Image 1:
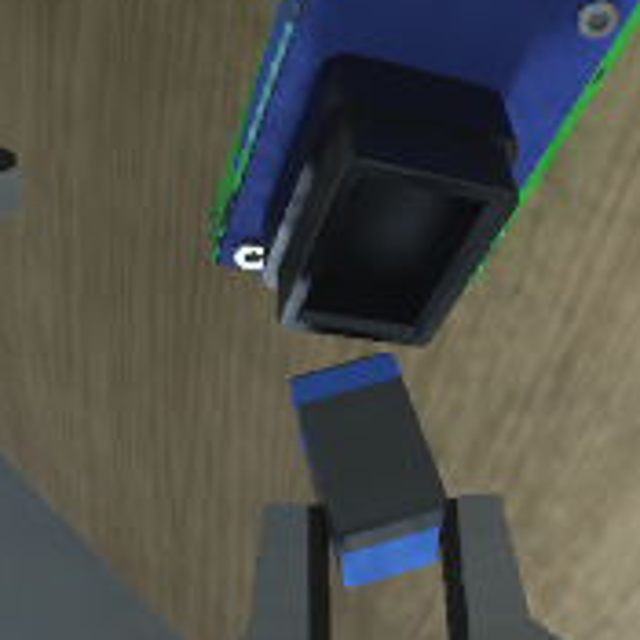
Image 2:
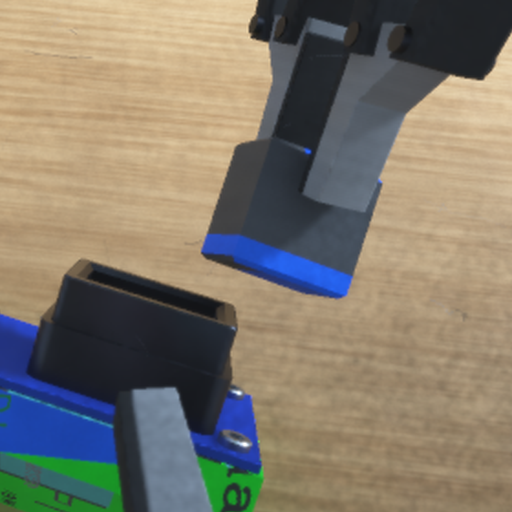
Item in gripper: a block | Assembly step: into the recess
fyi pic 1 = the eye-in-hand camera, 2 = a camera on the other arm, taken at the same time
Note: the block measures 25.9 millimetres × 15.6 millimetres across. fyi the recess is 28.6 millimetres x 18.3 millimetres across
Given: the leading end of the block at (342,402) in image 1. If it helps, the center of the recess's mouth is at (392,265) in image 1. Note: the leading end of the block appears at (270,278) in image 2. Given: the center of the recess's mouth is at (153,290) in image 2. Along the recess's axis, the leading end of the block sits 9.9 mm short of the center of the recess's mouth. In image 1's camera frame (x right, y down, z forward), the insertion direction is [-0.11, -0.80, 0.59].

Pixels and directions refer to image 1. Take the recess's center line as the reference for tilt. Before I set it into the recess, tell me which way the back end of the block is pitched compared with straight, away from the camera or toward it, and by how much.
Away from the camera by 6°
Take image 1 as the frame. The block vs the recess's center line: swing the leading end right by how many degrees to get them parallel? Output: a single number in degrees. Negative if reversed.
11
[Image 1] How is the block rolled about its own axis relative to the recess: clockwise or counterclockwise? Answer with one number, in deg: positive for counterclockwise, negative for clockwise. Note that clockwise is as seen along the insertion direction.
21
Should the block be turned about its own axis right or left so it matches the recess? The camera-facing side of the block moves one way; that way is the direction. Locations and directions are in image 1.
right
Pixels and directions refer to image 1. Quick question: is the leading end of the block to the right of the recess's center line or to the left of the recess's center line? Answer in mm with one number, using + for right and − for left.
-9.9
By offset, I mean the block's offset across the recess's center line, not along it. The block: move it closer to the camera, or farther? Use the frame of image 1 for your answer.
Closer
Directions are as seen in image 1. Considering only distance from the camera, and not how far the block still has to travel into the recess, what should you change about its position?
Move it closer to the camera
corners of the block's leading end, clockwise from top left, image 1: (294,376), (384,351), (384,424), (306,446)
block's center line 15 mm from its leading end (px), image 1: (371,486)
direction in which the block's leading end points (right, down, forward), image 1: [-0.31, -0.82, 0.48]
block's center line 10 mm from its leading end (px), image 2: (285,232)
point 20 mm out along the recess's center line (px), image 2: (181,200)
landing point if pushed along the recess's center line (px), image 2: (255,322)
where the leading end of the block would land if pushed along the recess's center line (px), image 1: (338,352)
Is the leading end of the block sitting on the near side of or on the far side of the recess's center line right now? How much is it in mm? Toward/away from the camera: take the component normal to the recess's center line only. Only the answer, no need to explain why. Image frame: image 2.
0.1 mm to the near side
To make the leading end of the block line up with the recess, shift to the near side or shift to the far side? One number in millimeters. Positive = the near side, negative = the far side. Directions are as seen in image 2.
-0.1
